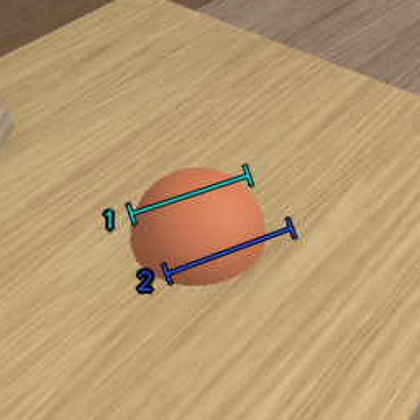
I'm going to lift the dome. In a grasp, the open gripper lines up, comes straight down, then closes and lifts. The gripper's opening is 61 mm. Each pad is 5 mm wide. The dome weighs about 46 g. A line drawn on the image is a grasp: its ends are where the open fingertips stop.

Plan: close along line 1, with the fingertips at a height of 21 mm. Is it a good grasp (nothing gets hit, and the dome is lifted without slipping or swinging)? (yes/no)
no
